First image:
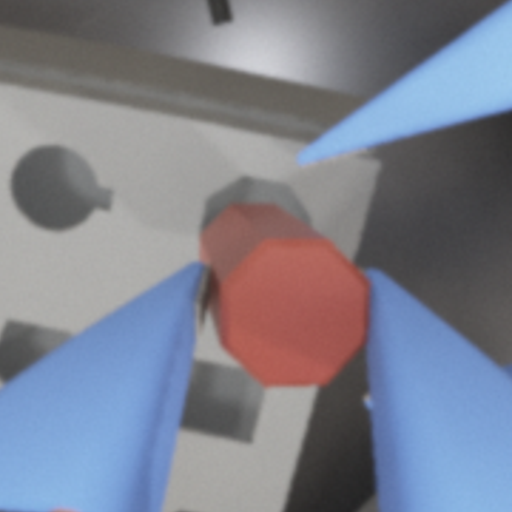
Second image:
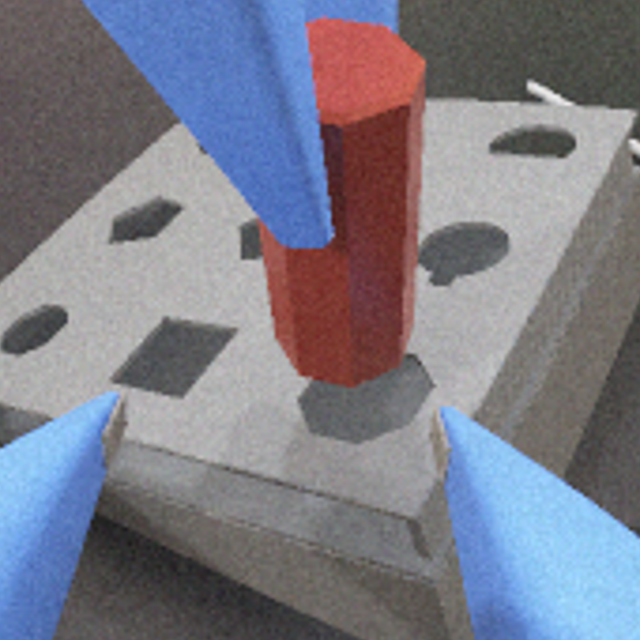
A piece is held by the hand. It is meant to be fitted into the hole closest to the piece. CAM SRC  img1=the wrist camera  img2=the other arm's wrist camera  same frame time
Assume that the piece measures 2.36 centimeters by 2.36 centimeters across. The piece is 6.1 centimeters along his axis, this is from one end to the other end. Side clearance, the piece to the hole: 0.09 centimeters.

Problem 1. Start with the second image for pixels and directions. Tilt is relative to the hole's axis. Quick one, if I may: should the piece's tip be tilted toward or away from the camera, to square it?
Toward
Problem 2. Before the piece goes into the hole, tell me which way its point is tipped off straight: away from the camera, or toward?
Away
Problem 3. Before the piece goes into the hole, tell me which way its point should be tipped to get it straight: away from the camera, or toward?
Toward
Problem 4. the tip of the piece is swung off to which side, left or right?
left
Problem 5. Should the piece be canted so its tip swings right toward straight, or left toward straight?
Right
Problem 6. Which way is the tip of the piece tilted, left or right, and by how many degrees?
Left, 9 degrees
